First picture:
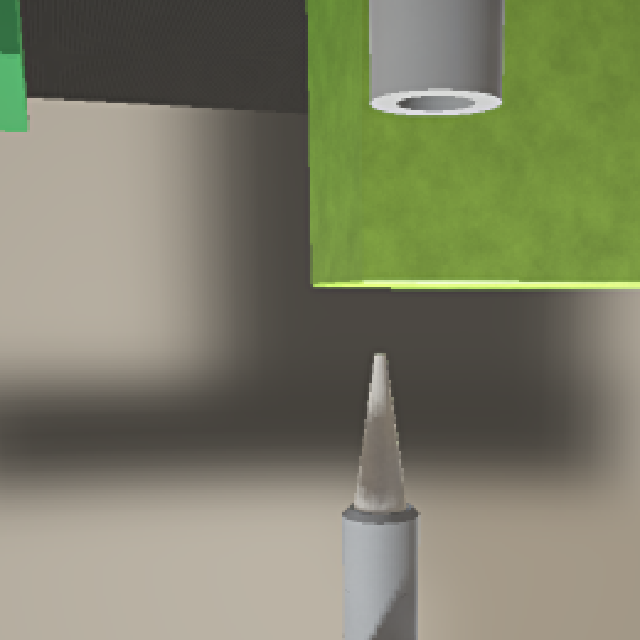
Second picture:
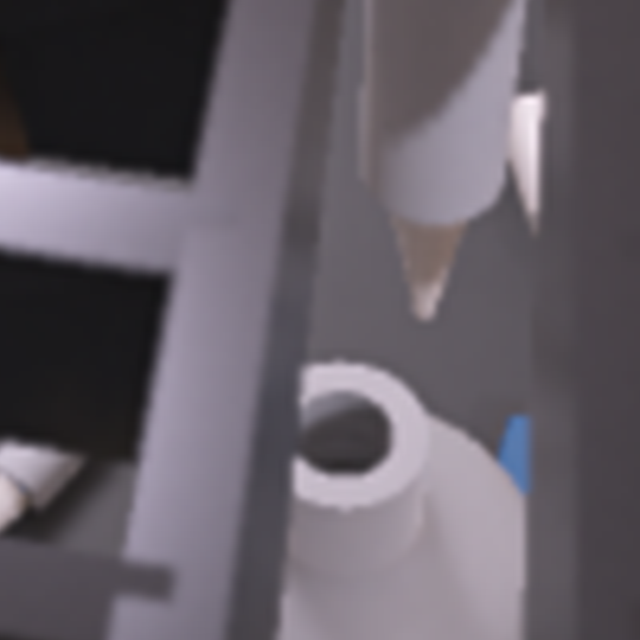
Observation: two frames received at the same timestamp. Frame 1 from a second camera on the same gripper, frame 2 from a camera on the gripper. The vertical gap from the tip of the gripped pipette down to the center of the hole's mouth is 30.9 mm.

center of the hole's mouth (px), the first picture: (435, 103)
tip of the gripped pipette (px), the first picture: (380, 353)
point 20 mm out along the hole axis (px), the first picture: (433, 268)
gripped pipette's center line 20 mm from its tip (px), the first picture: (380, 500)
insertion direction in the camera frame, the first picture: [0.00, -0.97, -0.23]
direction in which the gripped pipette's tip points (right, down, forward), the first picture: [0.00, -0.96, -0.29]
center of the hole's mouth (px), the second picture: (342, 433)
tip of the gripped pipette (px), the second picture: (423, 311)
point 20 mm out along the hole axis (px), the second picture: (341, 350)
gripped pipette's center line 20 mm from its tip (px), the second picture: (432, 180)
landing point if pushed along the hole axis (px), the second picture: (414, 446)
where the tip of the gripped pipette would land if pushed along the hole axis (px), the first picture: (380, 102)
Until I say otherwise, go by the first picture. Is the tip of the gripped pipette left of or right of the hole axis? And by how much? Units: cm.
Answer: left, 0.7 cm
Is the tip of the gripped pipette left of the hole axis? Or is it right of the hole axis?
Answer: left
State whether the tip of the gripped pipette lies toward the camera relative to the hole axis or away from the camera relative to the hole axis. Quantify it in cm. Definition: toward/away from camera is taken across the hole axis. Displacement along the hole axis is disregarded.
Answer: toward, 0.1 cm
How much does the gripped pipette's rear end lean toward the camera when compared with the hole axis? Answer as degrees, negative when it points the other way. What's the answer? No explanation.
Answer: -4
